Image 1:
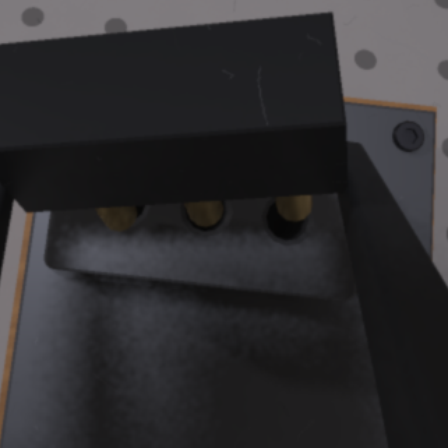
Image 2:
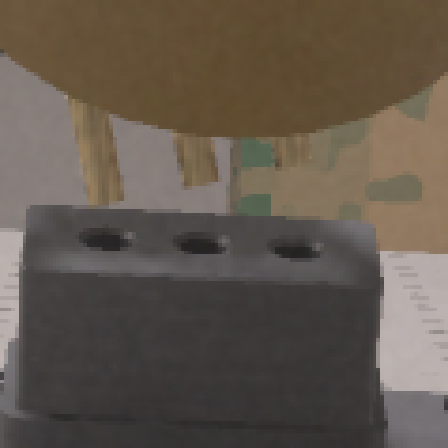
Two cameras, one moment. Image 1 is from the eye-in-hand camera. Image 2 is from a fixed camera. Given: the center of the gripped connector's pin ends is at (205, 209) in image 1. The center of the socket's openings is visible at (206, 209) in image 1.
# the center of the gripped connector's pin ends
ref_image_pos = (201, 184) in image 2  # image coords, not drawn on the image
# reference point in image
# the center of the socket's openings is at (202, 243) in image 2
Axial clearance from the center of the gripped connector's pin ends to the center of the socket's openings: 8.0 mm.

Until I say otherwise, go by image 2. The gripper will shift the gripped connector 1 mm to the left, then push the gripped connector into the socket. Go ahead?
Not yet. That move goes the wrong way. Tilt the gripped connector's rear end 14° to the right and 18° toward the viewer, pivoting on its leading end. Roll it 7° clockwise, as seen from its rear end. Shift the gripped connector 1 mm to the right. Then push it straight in.
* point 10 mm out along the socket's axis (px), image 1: (211, 207)
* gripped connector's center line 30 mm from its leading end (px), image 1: (164, 106)
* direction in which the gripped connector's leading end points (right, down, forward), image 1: [0.18, 0.55, 0.82]
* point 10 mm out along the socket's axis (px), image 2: (207, 169)
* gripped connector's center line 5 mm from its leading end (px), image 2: (193, 145)
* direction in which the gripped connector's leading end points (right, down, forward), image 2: [0.18, 0.97, 0.15]
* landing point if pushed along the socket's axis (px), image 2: (198, 243)
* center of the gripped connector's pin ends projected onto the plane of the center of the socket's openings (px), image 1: (202, 211)
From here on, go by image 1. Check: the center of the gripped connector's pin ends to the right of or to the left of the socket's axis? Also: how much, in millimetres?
left, 1 mm
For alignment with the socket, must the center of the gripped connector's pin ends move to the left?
no
